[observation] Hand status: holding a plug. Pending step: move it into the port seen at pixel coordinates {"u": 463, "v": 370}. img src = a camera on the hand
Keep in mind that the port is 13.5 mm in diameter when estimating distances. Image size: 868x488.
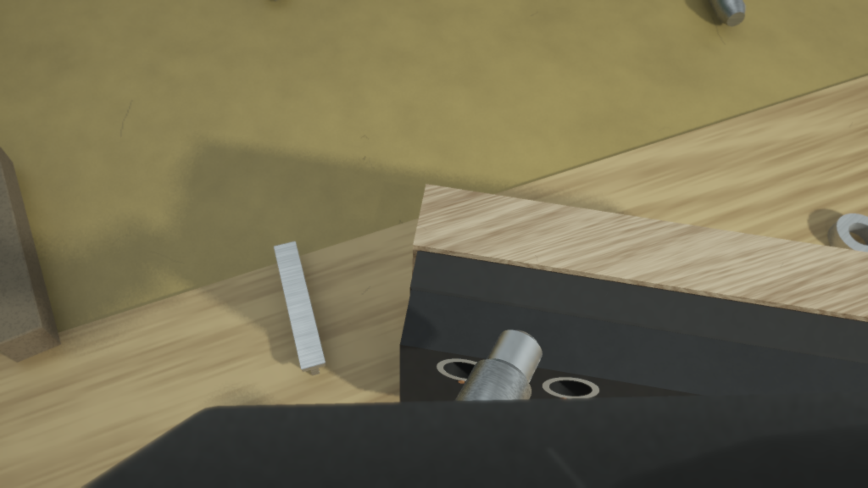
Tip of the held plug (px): [522, 341]
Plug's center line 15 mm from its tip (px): [500, 383]
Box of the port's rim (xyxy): [443, 361, 484, 378]
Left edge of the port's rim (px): [443, 367]
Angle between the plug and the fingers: 57.4°
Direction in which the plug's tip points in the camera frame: [0.47, -0.64, 0.60]
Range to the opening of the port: 20.4 cm
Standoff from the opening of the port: 0.2 cm
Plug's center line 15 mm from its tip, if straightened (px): [518, 393]
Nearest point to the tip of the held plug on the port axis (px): [463, 375]
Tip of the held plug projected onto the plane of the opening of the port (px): [523, 335]

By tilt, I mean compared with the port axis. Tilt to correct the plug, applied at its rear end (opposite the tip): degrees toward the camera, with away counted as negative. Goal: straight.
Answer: -9.4°

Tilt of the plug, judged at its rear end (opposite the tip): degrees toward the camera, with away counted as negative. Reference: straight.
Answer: 9.4°

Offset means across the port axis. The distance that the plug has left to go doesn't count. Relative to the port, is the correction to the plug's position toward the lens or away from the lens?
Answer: Away from the lens

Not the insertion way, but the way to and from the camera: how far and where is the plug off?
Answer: 31 mm too close to the camera
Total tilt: 21.1°
